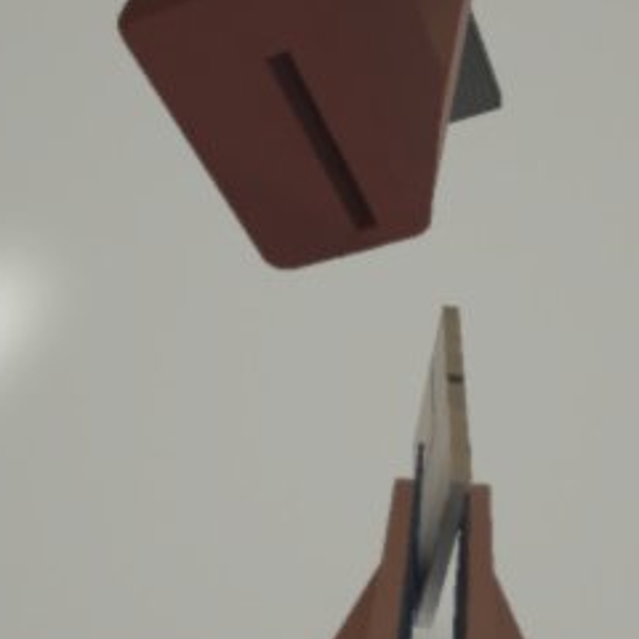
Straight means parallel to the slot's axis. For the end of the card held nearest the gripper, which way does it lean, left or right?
right
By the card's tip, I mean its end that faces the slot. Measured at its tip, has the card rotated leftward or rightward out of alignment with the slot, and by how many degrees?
Leftward, 3°
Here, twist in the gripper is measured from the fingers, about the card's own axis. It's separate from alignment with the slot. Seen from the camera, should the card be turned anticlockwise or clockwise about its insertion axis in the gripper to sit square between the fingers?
Anticlockwise
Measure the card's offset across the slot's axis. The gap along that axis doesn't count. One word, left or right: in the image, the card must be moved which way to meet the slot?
left
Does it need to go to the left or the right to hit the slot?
left
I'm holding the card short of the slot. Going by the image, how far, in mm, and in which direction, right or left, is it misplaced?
17 mm, right
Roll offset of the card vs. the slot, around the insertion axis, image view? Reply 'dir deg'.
cw 30
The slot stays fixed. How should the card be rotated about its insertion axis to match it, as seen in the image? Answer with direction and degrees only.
counterclockwise 30 degrees
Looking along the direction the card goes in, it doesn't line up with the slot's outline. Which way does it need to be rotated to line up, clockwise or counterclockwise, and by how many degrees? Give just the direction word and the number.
counterclockwise 30
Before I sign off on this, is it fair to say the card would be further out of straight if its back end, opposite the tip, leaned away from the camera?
No
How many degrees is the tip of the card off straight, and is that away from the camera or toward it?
10°, away from the camera
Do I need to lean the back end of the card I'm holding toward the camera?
No.
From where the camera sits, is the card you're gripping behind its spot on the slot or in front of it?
Behind
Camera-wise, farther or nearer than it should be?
Farther
